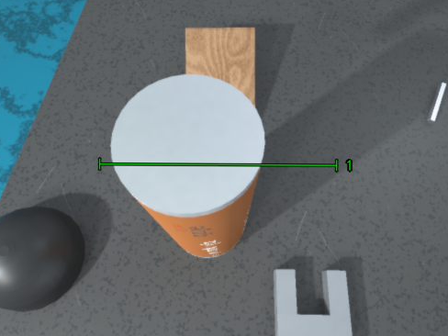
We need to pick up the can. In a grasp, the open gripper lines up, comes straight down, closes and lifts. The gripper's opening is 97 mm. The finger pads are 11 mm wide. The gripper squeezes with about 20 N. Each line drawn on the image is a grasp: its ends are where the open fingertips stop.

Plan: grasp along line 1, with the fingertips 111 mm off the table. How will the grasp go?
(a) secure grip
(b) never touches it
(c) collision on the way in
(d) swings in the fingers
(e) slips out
a
